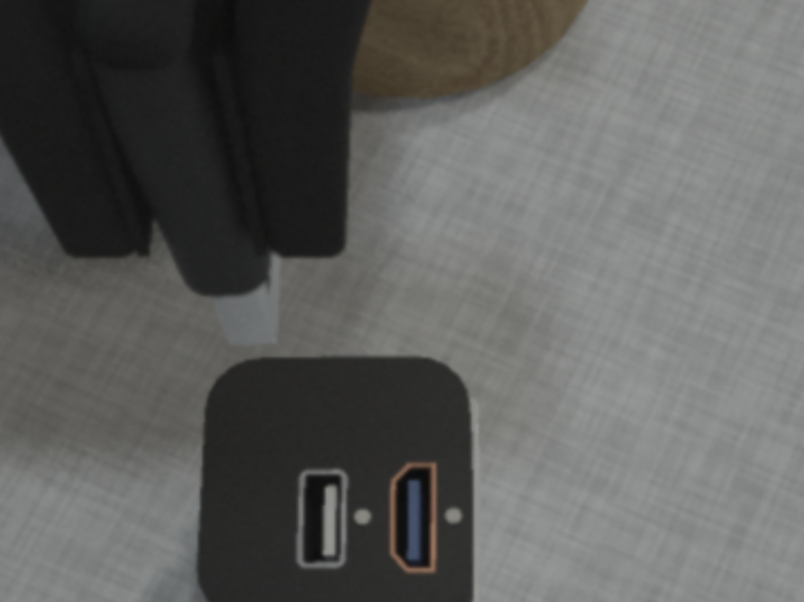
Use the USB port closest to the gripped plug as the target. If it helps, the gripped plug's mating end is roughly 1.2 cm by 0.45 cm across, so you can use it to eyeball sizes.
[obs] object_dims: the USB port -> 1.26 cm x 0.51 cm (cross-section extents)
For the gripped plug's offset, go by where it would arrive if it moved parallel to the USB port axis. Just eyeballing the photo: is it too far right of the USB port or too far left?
It's too far right.
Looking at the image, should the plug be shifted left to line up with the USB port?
Yes
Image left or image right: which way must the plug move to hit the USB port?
Image left
